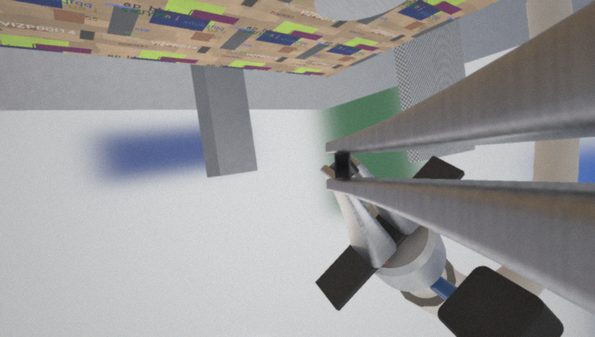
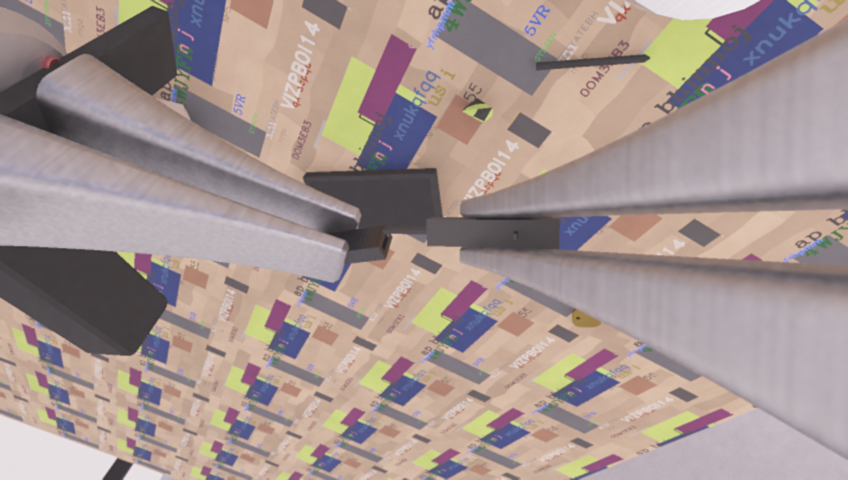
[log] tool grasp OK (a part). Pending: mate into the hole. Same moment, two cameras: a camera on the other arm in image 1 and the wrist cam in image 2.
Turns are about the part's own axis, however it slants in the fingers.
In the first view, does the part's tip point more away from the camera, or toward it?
toward
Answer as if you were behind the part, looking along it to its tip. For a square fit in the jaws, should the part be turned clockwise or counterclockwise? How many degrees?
7° clockwise
